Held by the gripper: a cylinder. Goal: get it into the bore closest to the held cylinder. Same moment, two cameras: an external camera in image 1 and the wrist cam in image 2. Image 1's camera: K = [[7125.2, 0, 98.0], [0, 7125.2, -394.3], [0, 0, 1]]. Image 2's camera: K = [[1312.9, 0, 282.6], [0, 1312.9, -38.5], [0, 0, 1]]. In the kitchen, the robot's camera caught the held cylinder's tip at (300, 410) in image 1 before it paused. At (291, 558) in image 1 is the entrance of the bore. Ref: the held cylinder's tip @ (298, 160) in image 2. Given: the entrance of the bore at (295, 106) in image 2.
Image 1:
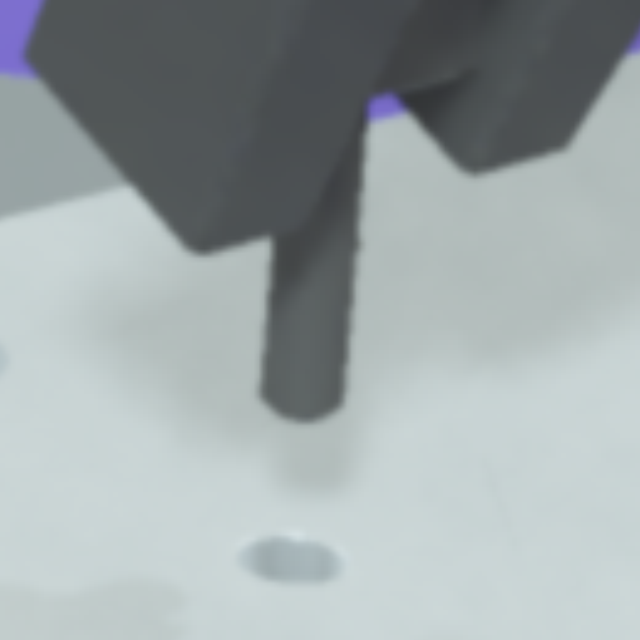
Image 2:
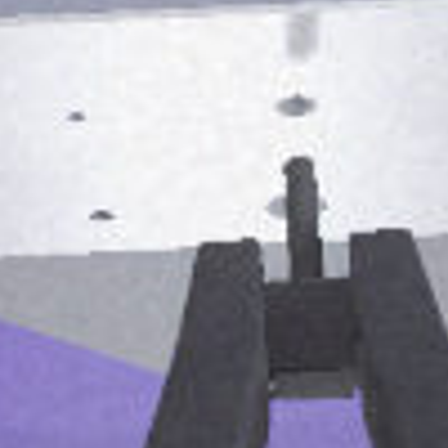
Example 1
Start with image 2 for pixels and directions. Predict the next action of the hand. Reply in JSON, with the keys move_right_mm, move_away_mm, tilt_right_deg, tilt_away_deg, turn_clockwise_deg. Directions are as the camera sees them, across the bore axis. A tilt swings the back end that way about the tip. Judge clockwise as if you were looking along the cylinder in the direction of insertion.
{"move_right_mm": 0.1, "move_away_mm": -0.3, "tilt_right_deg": 0, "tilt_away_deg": 0, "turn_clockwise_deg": 0}
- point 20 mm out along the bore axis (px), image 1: (321, 199)
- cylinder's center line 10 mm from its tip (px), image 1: (315, 230)
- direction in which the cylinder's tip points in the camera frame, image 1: [-0.07, 0.95, 0.30]
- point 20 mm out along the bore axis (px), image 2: (304, 239)
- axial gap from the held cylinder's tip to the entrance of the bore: 8.2 mm
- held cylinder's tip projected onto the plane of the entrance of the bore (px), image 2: (295, 107)
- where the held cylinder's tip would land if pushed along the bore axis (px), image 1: (288, 556)
